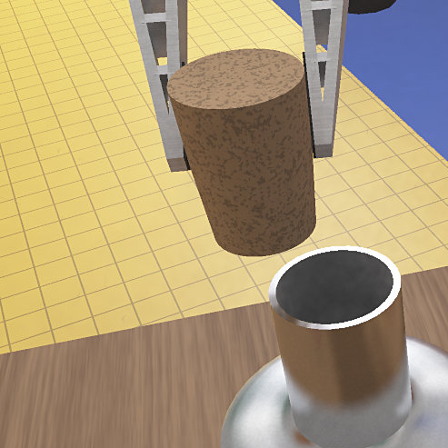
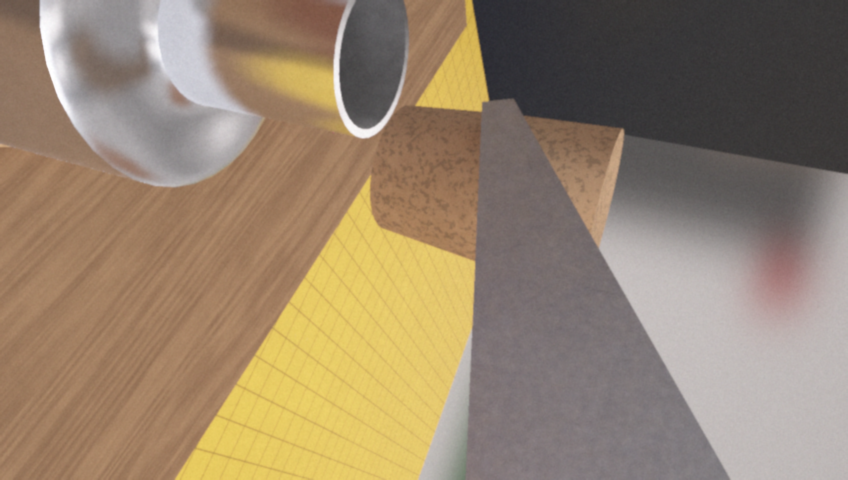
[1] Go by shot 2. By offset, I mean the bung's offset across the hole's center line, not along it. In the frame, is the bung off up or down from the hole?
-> down
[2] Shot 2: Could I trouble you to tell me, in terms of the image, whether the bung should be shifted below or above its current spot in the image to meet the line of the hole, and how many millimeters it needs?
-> Above, 22 mm
